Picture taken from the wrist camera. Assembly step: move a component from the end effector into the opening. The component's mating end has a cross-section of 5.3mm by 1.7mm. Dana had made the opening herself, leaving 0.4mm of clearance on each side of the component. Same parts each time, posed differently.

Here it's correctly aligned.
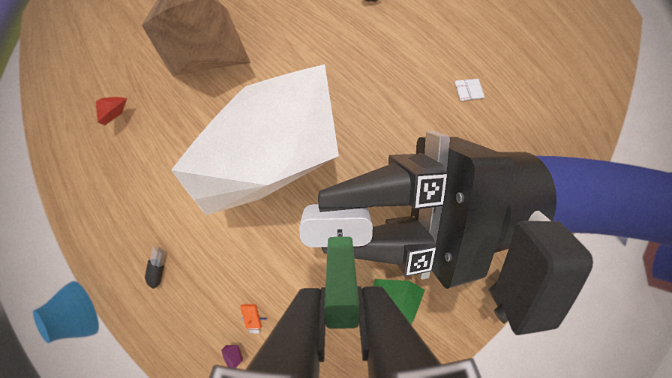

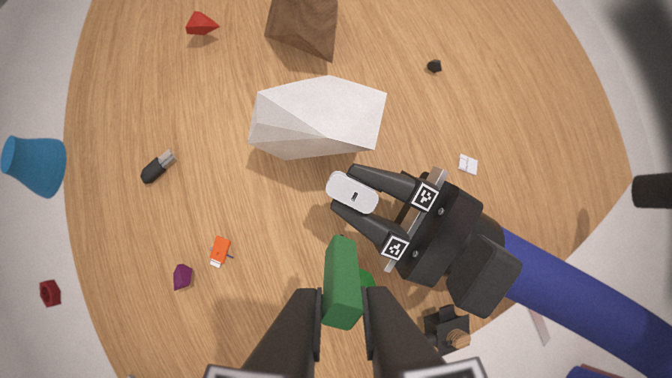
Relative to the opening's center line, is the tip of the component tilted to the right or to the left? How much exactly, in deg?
0 degrees
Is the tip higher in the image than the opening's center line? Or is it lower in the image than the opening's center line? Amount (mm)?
8.0 mm lower
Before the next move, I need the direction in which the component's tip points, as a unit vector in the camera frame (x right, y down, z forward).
[-0.02, -0.36, 0.93]

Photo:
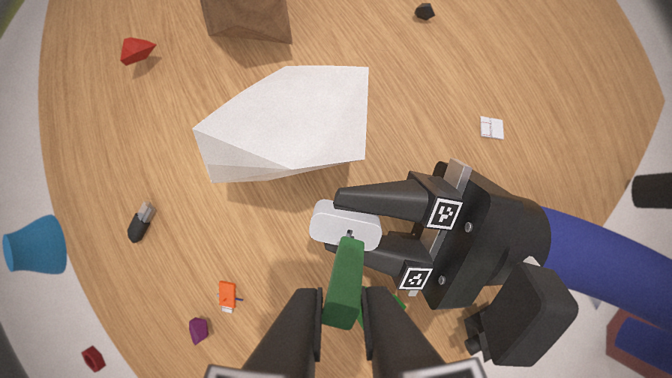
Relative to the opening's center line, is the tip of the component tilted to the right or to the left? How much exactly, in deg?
5 degrees right
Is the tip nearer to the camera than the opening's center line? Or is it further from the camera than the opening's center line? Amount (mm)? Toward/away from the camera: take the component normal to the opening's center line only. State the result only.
0.4 mm further
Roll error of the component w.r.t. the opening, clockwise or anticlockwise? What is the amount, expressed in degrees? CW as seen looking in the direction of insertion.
2 degrees clockwise
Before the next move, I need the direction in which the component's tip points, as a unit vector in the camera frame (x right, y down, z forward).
[0.11, -0.34, 0.93]

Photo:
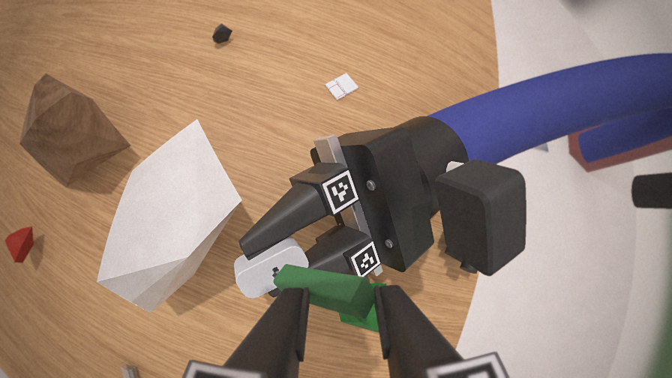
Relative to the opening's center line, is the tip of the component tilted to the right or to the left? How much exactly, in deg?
28 degrees left
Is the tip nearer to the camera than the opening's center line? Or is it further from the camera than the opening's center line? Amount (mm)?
0.1 mm further
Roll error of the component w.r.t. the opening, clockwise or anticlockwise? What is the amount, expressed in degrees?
11 degrees anticlockwise
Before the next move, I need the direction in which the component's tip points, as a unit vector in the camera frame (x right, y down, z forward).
[-0.76, 0.09, 0.64]

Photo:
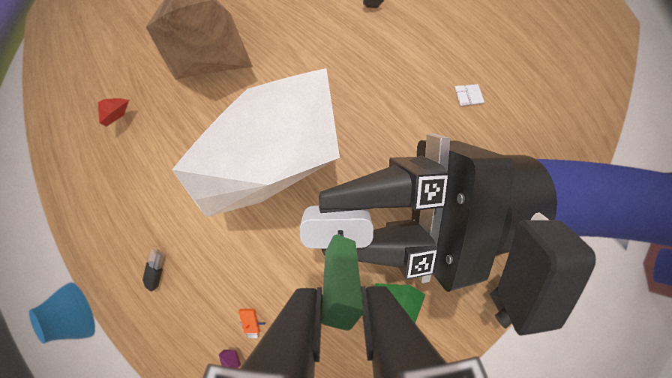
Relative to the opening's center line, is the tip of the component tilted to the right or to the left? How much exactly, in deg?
0 degrees
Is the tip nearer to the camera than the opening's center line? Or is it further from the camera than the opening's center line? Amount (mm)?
0.0 mm
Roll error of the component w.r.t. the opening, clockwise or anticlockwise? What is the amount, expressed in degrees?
25 degrees clockwise
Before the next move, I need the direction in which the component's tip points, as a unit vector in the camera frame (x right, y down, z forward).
[-0.02, -0.36, 0.93]

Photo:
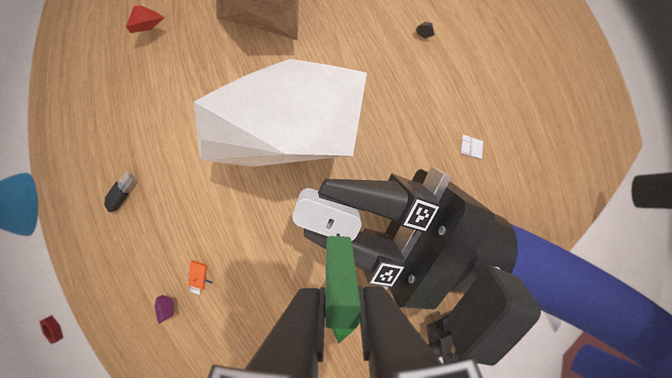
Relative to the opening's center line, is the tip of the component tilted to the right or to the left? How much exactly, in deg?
1 degree left
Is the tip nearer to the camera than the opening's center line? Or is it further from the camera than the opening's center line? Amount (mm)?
1.1 mm further
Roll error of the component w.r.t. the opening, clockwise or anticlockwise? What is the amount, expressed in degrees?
18 degrees anticlockwise
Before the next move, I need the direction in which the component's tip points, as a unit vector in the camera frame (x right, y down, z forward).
[-0.04, -0.37, 0.93]

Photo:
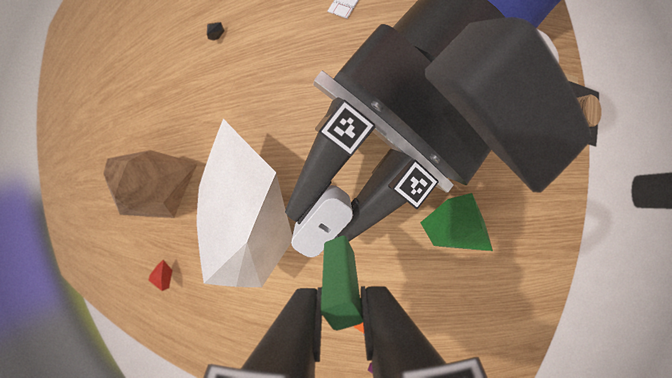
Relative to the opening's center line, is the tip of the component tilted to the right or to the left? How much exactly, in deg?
1 degree right
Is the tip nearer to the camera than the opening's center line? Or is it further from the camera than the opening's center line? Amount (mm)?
4.3 mm further
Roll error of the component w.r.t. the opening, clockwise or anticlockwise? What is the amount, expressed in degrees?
28 degrees clockwise
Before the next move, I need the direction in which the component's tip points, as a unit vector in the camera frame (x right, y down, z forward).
[-0.03, -0.34, 0.94]

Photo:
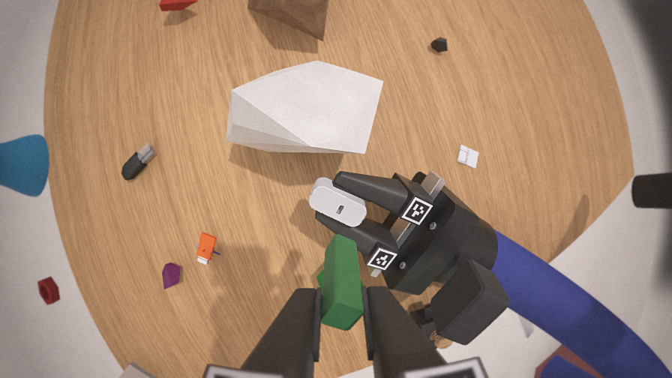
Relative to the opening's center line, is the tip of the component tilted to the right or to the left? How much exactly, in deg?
0 degrees
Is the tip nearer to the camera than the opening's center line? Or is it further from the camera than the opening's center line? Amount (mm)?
2.7 mm nearer
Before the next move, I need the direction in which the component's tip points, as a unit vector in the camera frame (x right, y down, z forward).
[-0.02, -0.37, 0.93]
